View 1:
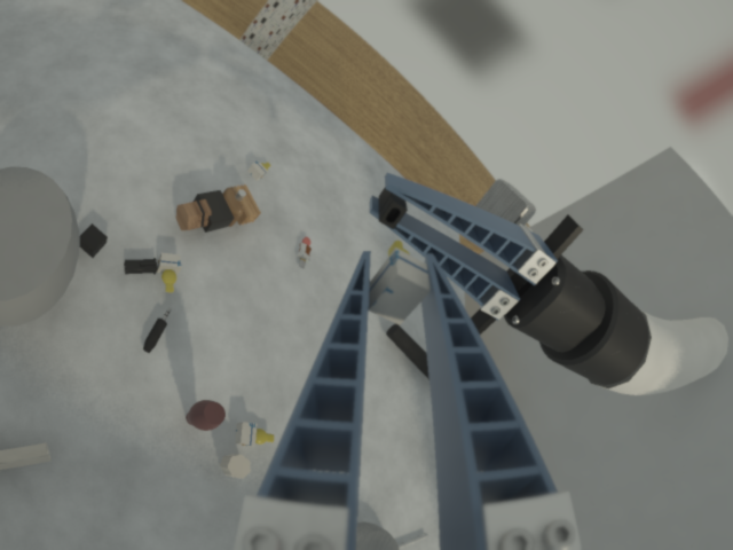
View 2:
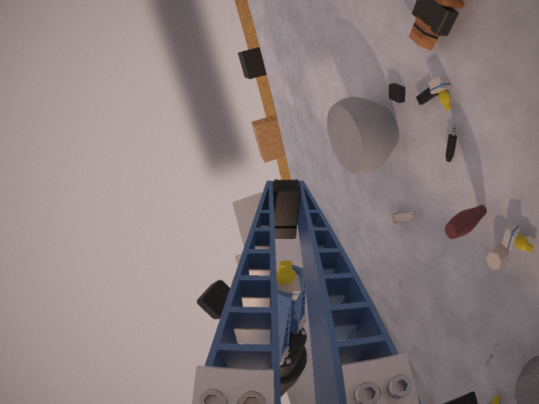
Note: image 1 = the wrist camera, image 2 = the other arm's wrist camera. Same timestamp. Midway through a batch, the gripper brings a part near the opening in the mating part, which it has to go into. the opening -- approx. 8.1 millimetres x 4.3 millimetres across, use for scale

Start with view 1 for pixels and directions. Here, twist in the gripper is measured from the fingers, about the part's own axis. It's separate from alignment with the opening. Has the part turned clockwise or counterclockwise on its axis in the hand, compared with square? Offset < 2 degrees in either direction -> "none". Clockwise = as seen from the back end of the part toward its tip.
clockwise
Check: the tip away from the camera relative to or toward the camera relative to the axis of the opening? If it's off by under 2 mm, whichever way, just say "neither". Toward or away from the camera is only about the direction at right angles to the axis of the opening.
away
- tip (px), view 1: [395, 247]
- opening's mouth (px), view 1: [393, 215]
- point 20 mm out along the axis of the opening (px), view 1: [394, 237]
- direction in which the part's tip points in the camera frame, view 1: [0.05, -0.59, 0.80]
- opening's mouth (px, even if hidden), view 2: [283, 233]
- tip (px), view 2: [286, 262]
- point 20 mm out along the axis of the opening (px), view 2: [281, 257]
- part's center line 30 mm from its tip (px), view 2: [283, 290]
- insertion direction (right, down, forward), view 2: [0.00, -0.79, -0.62]
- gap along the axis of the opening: 22 mm
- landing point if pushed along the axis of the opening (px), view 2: [288, 236]
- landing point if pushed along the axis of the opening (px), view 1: [393, 222]
